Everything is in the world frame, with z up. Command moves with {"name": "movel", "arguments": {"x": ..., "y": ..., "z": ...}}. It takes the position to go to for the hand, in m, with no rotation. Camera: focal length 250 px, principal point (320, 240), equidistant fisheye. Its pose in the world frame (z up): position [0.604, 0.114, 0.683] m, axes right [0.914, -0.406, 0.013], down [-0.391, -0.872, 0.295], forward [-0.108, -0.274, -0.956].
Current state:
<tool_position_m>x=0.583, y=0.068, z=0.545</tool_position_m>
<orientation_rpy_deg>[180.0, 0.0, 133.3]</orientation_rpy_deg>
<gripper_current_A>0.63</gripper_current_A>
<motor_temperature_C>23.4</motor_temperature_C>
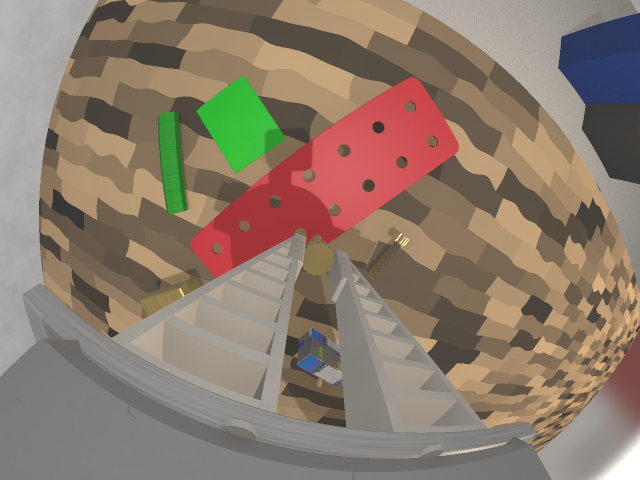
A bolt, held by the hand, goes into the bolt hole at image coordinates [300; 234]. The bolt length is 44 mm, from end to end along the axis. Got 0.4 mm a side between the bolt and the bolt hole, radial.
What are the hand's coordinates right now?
x=0.583, y=0.068, z=0.545

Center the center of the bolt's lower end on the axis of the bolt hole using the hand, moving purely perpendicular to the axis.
{"name": "movel", "arguments": {"x": 0.574, "y": 0.077, "z": 0.545}}
